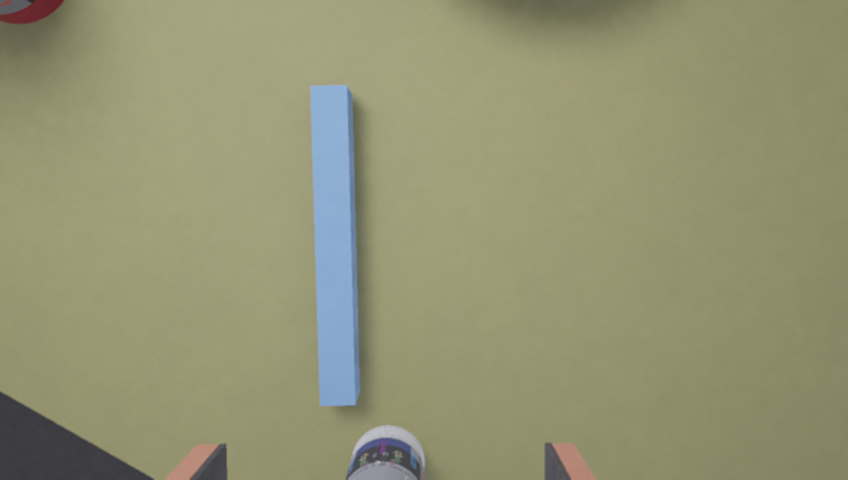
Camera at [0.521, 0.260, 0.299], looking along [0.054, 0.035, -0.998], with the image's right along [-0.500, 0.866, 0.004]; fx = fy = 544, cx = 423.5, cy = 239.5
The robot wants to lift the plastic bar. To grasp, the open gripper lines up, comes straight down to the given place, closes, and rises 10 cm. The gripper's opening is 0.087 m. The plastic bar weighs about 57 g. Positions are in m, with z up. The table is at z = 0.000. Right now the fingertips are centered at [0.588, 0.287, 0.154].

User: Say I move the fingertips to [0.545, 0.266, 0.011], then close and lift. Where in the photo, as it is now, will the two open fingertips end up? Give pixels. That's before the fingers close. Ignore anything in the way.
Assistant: [328, 248] and [491, 248]

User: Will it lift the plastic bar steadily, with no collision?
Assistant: No
